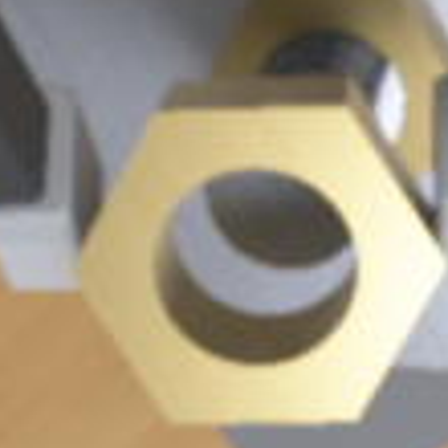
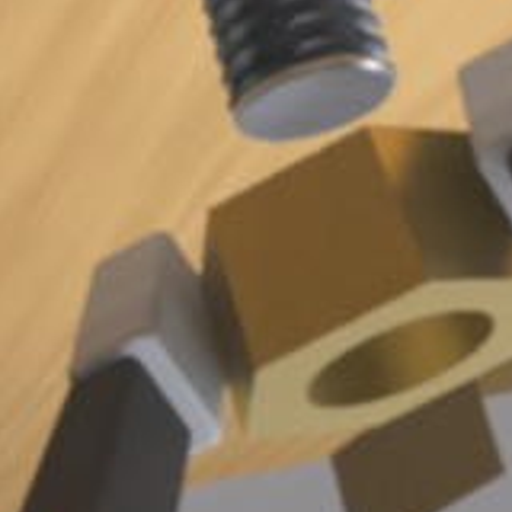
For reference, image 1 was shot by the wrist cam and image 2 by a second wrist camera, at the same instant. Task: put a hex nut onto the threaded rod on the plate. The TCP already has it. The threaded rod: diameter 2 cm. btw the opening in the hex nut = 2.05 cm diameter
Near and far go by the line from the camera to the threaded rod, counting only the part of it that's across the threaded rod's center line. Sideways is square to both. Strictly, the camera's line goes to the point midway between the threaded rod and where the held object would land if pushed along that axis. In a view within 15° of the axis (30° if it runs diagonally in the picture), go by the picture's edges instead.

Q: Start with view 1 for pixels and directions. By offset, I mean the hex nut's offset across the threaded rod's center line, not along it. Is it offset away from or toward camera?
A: Toward
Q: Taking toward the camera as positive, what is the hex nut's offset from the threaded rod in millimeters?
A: 1 mm
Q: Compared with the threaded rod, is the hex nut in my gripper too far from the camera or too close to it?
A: It's too close to the camera.
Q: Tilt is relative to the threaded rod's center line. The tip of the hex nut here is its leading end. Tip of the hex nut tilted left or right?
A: Left
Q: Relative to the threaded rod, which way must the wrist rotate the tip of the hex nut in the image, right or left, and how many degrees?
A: Right, 3 degrees
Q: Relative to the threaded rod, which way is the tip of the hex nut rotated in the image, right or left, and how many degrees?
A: Left, 3 degrees
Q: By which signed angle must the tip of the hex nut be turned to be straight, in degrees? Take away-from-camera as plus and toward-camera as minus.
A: -6°
